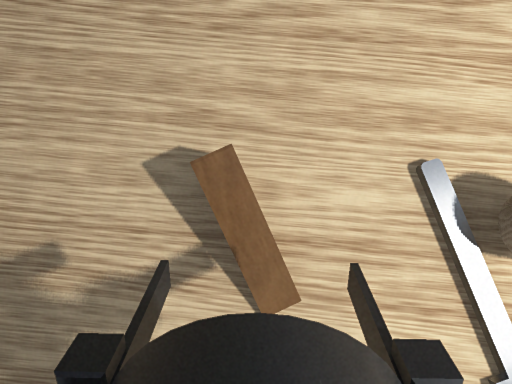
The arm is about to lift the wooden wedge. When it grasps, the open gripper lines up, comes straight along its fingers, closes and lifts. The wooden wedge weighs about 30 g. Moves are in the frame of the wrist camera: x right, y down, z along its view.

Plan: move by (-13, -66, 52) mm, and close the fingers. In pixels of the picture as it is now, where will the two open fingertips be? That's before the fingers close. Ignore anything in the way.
(169, 137) and (302, 138)

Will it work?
No.
